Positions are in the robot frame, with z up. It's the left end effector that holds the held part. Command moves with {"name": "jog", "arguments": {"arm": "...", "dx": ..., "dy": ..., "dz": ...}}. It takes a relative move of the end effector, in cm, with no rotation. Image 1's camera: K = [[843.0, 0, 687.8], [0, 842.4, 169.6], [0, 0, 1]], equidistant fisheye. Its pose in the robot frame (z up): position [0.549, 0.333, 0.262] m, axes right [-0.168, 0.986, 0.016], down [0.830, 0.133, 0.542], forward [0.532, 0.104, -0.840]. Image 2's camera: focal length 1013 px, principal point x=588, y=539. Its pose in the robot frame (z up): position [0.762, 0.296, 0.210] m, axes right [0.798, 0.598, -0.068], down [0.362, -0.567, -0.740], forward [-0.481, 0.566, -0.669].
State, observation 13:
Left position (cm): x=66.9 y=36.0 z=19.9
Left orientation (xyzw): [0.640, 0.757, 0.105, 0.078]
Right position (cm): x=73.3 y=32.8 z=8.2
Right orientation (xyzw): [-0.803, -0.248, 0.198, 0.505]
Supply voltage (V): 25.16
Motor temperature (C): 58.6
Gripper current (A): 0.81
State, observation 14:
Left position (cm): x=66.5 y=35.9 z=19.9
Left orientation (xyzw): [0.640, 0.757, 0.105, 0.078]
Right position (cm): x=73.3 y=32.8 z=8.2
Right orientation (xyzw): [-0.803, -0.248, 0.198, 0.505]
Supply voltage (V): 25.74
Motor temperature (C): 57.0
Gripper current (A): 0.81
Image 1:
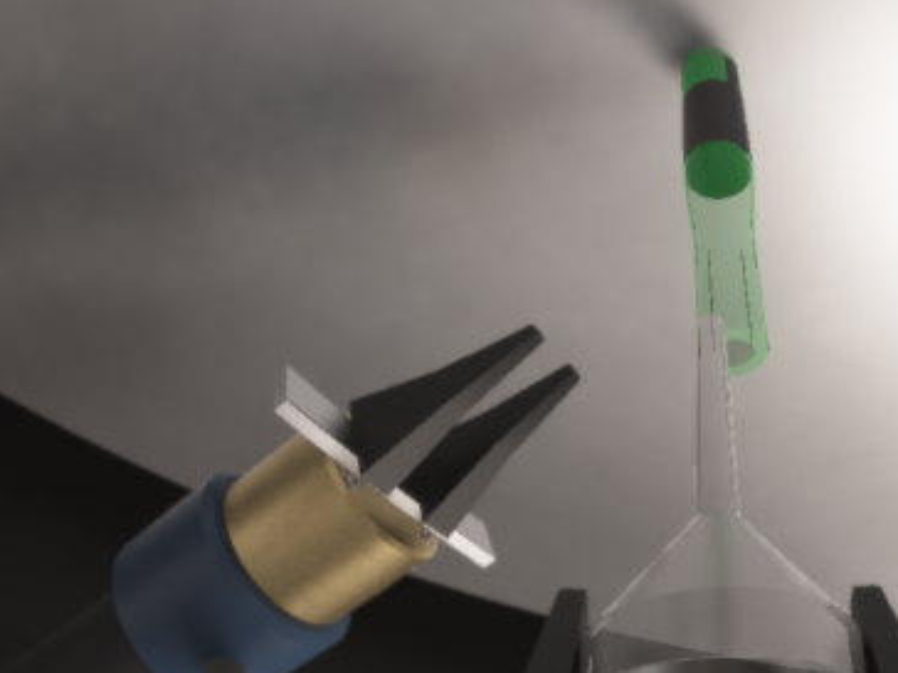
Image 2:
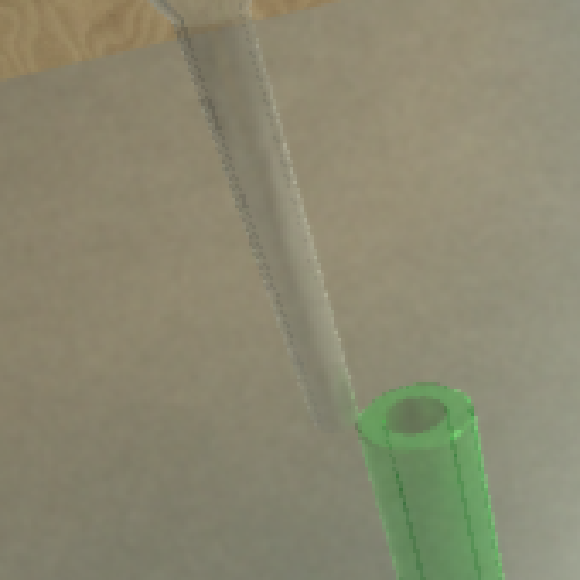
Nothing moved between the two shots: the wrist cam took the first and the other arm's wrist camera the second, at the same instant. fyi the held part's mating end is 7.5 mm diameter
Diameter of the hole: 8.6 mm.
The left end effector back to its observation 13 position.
{"name": "jog", "arguments": {"arm": "left", "dx": 0.4, "dy": 0.1, "dz": 0.0}}

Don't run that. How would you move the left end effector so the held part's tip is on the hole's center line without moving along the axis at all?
{"name": "jog", "arguments": {"arm": "left", "dx": 0.8, "dy": 0.6, "dz": 0.0}}

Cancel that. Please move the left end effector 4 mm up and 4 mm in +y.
{"name": "jog", "arguments": {"arm": "left", "dx": 0.0, "dy": 0.4, "dz": 0.4}}
